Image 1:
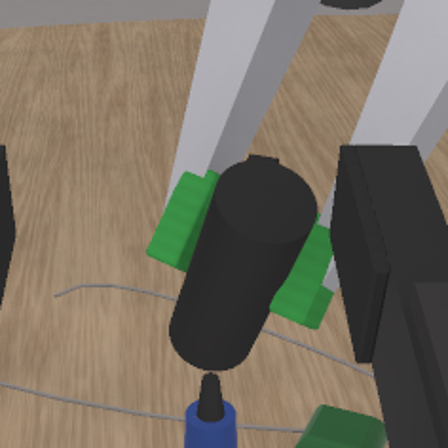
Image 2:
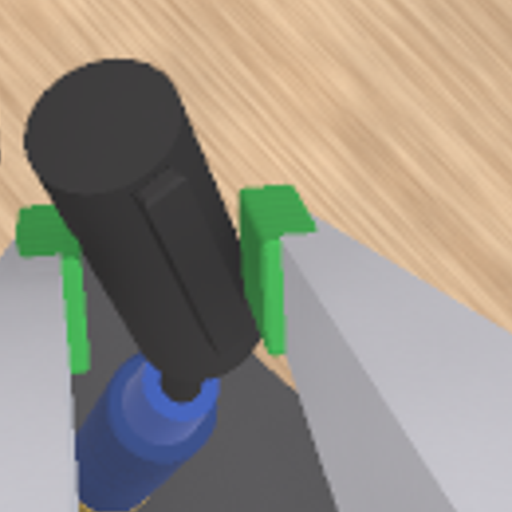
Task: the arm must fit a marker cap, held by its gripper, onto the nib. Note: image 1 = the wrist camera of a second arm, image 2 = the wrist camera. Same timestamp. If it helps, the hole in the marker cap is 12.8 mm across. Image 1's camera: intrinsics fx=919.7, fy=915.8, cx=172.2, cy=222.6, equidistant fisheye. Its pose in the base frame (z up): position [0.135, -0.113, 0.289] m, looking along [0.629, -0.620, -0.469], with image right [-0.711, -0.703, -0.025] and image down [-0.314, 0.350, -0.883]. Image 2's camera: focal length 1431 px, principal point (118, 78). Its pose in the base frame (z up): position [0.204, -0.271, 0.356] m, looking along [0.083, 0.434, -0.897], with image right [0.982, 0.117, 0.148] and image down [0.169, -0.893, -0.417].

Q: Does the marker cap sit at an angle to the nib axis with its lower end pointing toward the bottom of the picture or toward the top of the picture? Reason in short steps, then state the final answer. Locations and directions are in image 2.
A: Lower end at (200, 320)
30 mm back along its center line: (135, 191)
If it were straight, that would be at (257, 244)
The difference has a component of 57.6 px toward the top of the picture
At about 8.95 px/mm, that's 57.6 / 8.95 = 6.4 mm
Its tail end leans asin(6.4 / 30) = 12° that way, so its lower end points toward the bottom of the picture
Answer: down
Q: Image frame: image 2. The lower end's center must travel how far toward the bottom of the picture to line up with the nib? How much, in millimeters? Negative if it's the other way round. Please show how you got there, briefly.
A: Lower end at (200, 320), nib at (194, 365)
Gap along the axis ≈ 13.0 mm
Pushed straight on, it lands at (180, 346)
Its miss has a component of 18.1 px toward the top of the picture
Scale that way ≈ 7.54 px/mm
Offset = 18.1 / 7.54 = 2.4 mm
Answer: 2.4
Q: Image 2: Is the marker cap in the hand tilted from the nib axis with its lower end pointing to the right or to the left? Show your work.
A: Lower end at (200, 320)
30 mm back along its center line: (135, 191)
If it were straight, that would be at (257, 244)
The difference has a component of 114.5 px to the left
At about 9.28 px/mm, that's 114.5 / 9.28 = 12.3 mm
Its tail end leans asin(12.3 / 30) = 24° that way, so its lower end points to the right
Answer: right
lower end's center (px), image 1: (210, 334)
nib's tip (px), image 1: (210, 377)
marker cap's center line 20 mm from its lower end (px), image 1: (234, 278)
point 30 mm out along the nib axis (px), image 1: (210, 250)
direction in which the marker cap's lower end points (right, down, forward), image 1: [-0.17, 0.59, 0.79]
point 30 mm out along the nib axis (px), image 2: (247, 301)
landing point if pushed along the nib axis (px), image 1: (211, 387)
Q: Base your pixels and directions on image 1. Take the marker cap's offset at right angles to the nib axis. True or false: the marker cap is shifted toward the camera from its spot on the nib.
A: True
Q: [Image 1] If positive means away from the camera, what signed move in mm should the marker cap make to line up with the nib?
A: +3.0 mm
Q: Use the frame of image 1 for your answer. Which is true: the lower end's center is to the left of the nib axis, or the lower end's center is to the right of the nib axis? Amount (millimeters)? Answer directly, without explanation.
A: 0.1 mm right
